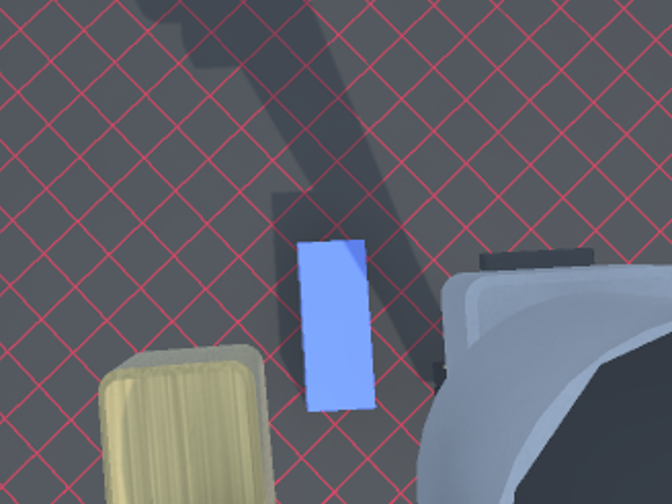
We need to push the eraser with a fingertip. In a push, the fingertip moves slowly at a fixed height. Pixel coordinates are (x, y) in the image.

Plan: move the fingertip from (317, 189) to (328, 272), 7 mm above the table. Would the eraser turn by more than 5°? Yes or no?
No
